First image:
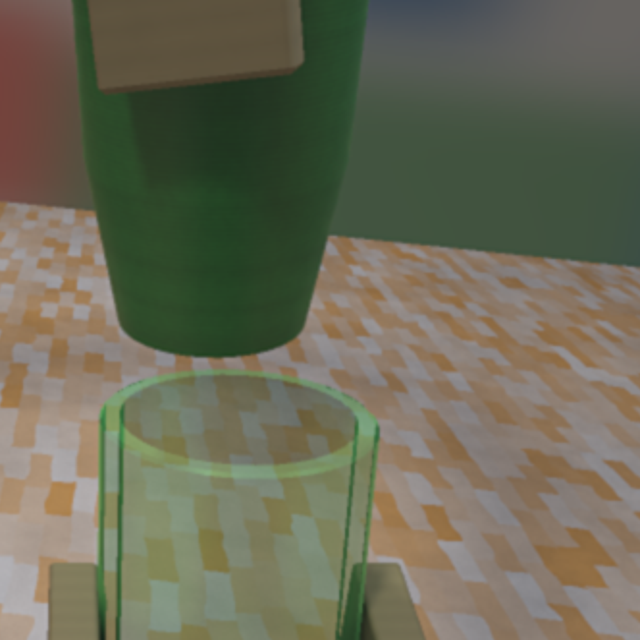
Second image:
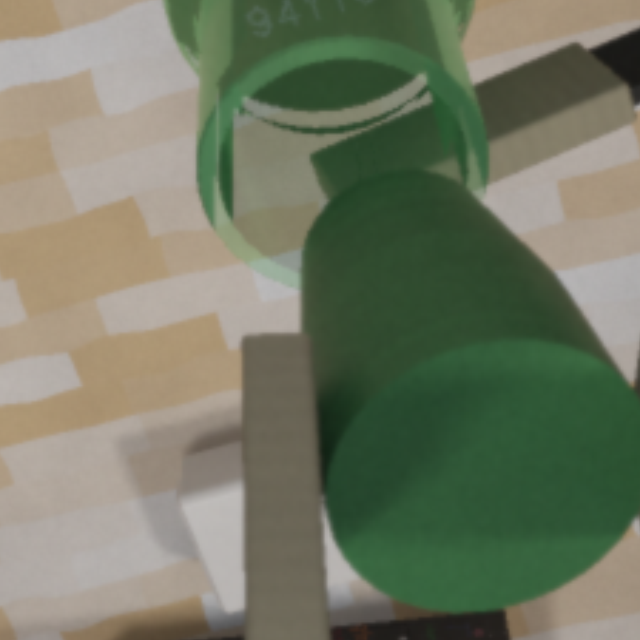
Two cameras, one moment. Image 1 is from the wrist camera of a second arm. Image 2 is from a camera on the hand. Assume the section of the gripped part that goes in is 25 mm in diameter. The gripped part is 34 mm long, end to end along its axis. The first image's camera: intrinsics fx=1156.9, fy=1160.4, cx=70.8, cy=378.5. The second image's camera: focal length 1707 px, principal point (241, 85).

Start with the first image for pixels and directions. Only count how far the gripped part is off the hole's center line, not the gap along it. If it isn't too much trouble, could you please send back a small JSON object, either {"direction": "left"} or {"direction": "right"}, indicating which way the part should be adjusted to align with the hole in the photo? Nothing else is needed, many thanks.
{"direction": "right"}
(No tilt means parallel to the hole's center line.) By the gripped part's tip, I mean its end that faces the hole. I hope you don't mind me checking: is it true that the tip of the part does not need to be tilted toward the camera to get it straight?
No
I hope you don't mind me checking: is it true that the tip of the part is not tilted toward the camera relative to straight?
Yes
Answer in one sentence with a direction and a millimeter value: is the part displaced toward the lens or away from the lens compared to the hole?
It is displaced 4 mm toward the lens.
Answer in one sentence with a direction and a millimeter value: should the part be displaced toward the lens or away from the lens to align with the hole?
It should be displaced 4 mm away from the lens.
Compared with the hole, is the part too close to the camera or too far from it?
Too close
